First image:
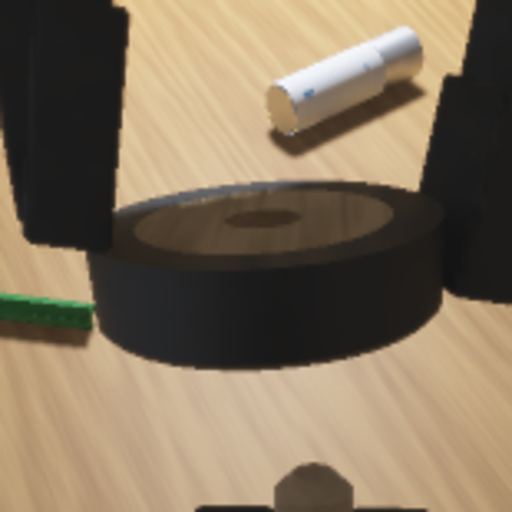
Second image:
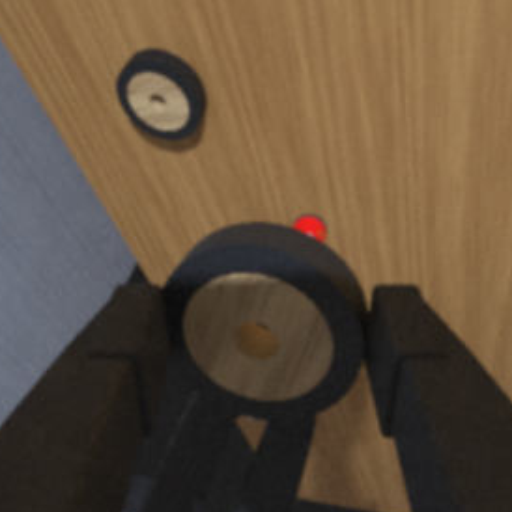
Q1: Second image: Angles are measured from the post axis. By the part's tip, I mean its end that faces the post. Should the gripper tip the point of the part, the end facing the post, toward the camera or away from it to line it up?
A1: Away from it
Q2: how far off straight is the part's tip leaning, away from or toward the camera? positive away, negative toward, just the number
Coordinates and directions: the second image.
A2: -2°
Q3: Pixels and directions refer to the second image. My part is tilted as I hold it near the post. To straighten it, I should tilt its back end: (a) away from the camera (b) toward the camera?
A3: b
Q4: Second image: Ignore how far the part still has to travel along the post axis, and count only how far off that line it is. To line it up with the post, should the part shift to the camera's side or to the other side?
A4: the other side
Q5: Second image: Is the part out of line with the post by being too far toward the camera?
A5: Yes
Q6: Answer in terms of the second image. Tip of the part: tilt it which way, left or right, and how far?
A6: 4° to the left
